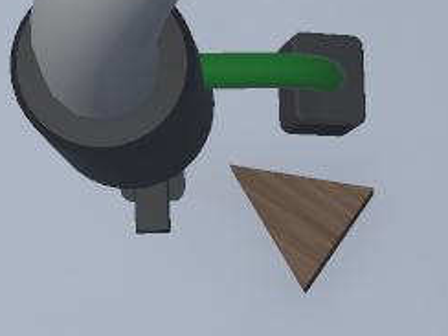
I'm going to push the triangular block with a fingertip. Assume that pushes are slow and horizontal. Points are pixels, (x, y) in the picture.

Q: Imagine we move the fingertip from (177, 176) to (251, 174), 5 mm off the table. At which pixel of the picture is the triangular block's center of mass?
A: (302, 217)

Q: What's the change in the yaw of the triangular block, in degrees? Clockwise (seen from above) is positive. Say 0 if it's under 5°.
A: 11
